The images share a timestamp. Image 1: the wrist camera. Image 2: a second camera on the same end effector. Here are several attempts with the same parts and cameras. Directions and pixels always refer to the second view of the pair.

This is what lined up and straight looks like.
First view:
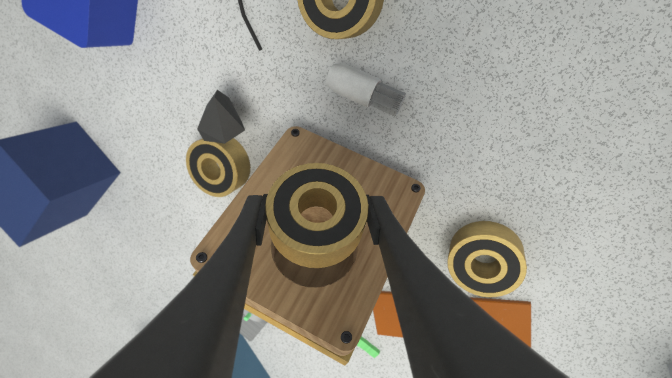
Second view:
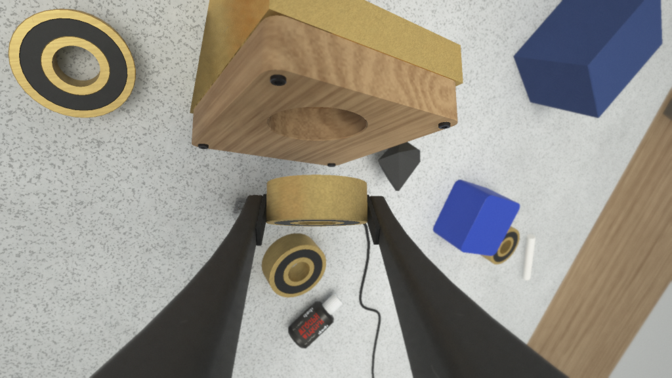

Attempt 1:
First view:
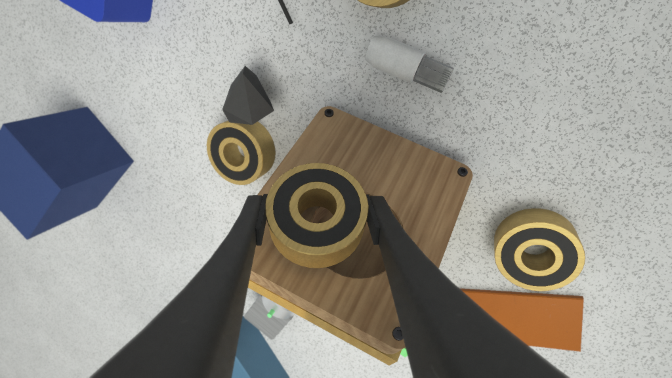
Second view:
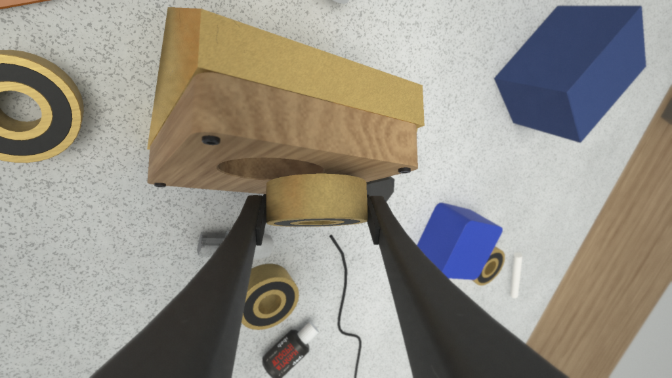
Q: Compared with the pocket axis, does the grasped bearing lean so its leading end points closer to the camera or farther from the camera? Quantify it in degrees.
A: Farther, 1°
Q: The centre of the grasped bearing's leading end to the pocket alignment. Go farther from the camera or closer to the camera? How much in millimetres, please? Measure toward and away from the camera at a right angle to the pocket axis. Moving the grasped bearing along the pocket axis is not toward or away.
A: Closer, 1.7 mm
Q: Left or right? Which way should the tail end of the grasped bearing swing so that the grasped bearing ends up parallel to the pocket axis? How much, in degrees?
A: Left, 1°
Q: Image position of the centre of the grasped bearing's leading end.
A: [316, 184]
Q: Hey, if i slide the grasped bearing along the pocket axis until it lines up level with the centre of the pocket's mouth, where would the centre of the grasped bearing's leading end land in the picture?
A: [316, 172]

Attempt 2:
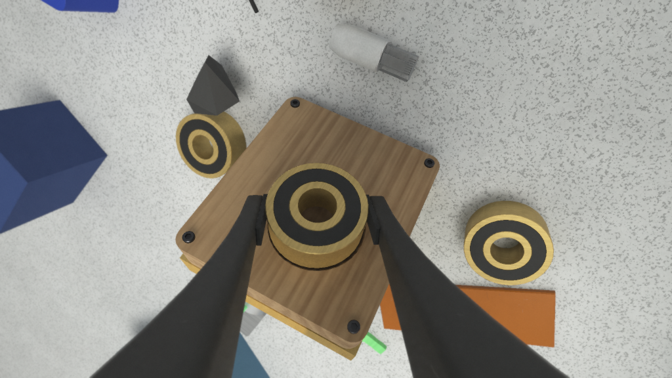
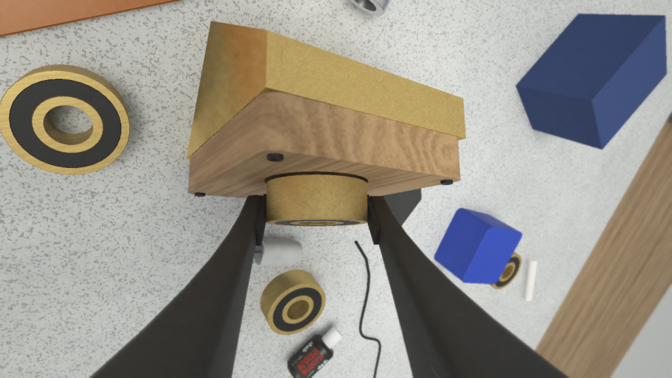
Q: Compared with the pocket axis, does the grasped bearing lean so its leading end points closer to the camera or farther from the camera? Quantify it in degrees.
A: 0°
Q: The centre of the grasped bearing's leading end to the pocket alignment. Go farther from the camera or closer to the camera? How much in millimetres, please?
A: 0.0 mm
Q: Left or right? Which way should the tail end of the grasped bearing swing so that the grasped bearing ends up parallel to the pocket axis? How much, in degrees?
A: 0°
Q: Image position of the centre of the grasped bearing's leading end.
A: [317, 184]
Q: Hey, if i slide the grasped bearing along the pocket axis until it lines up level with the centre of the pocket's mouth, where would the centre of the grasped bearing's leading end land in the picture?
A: [317, 182]
